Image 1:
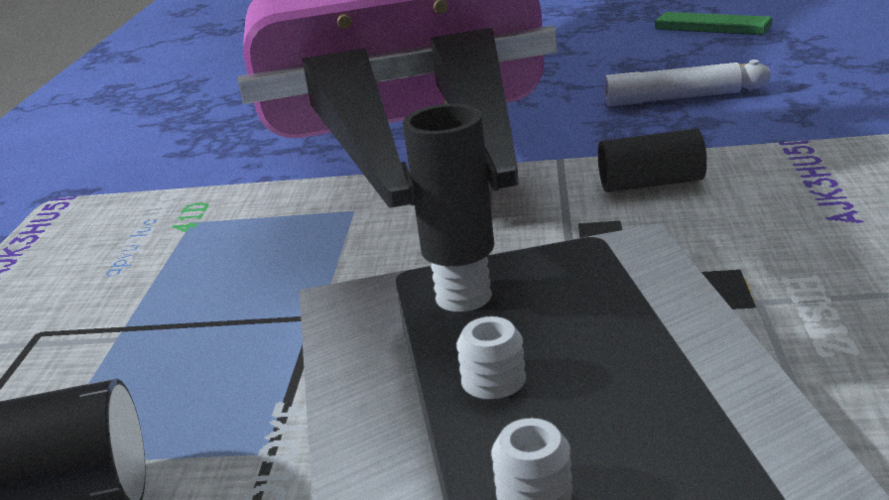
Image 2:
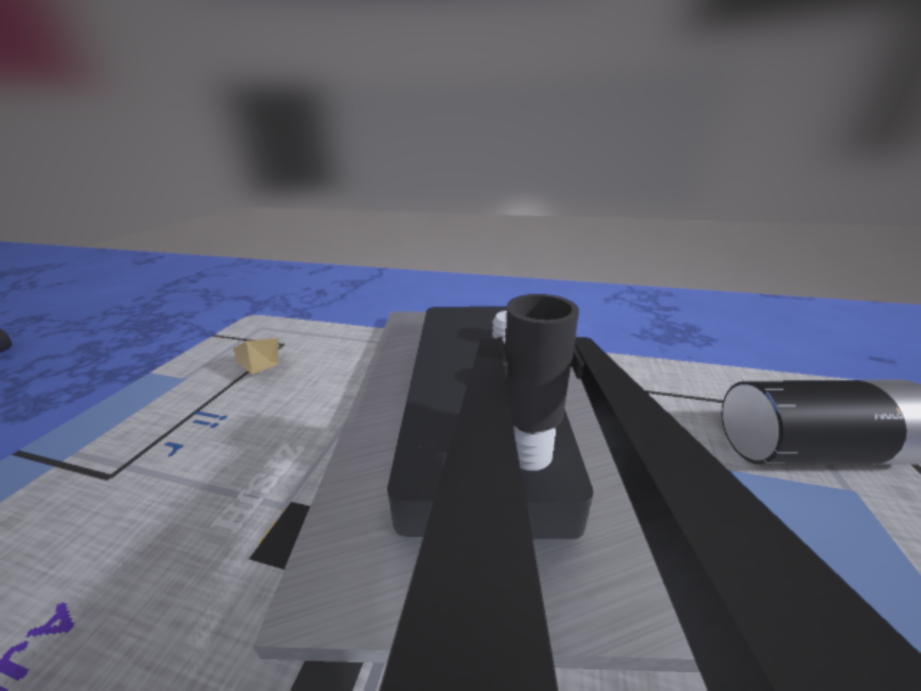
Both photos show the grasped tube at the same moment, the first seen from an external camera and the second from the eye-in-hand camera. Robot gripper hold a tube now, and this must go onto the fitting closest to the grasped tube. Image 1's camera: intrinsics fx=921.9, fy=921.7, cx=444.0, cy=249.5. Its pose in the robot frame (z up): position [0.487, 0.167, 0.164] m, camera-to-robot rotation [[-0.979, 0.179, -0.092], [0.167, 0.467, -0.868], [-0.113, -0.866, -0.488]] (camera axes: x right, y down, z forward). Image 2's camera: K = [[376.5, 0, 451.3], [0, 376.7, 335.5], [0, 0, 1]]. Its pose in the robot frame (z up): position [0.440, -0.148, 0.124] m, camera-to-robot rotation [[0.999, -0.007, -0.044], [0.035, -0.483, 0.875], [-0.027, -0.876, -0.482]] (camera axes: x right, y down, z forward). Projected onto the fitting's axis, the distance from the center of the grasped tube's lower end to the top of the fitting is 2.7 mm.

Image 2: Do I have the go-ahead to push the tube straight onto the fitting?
Not yet. Move the tube 2.0 mm closer to the camera. Then guide it straight on.
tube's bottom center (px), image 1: (457, 248)
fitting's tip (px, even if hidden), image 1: (458, 253)
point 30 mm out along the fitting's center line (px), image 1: (446, 152)
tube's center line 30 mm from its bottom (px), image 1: (445, 146)
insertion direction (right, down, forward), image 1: [0.11, 0.87, 0.49]
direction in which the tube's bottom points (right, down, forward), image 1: [0.11, 0.87, 0.49]
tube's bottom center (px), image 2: (532, 411)
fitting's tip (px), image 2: (531, 421)
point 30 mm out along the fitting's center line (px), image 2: (539, 342)
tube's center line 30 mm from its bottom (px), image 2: (539, 331)
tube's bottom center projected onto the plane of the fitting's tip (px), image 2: (531, 417)
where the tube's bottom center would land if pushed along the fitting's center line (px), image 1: (458, 256)
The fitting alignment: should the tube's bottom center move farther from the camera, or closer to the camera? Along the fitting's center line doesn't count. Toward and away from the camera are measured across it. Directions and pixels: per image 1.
farther
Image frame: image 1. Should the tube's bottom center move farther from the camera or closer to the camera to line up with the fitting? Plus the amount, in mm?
farther, 2.0 mm
